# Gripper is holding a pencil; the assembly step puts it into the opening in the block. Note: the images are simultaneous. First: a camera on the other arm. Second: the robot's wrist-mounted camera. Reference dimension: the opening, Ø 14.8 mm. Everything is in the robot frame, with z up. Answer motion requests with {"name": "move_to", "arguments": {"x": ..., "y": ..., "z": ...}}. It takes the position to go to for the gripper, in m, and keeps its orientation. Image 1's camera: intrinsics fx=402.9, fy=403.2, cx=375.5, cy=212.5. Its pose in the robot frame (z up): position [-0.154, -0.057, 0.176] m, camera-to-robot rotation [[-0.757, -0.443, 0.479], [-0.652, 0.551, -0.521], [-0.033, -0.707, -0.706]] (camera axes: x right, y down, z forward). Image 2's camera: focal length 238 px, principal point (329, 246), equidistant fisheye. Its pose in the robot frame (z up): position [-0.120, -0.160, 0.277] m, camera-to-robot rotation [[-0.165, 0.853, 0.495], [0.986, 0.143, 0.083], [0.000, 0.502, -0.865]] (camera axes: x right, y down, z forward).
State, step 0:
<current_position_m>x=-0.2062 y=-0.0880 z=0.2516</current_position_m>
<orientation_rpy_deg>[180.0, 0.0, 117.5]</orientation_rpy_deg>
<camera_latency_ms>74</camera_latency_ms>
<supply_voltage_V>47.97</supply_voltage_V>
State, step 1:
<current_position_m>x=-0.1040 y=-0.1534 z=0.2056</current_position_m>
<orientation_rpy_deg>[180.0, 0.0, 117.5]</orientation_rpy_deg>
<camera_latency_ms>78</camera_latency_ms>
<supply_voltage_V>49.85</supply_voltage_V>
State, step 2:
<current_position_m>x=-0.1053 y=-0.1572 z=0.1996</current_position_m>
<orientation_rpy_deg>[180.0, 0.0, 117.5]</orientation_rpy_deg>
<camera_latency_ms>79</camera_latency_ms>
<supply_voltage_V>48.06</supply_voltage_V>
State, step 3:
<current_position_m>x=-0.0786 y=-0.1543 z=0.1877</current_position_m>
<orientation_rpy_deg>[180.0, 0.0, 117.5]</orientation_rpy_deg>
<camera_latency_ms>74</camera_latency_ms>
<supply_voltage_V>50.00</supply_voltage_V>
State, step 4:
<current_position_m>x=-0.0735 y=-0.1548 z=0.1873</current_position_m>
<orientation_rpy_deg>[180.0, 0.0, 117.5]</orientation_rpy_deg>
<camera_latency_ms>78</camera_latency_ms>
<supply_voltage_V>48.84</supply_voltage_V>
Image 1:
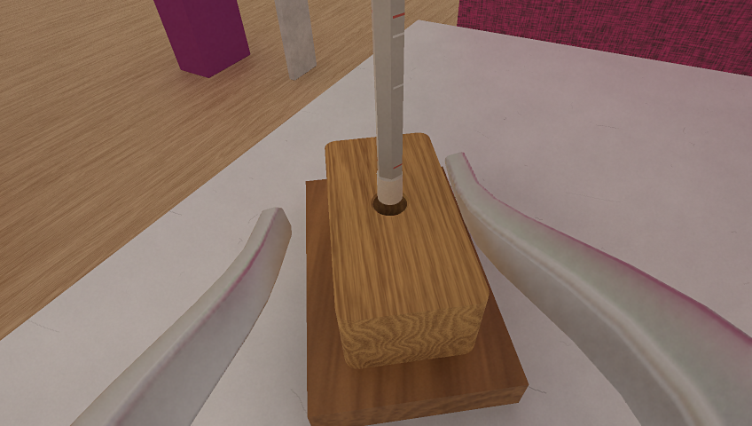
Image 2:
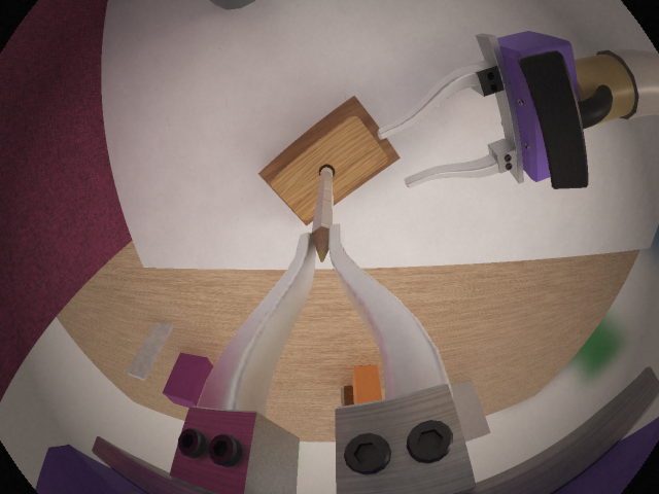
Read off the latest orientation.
[180.0, 0.0, 117.5]
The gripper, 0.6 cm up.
{"name": "move_to", "arguments": {"x": -0.0735, "y": -0.1548, "z": 0.1933}}
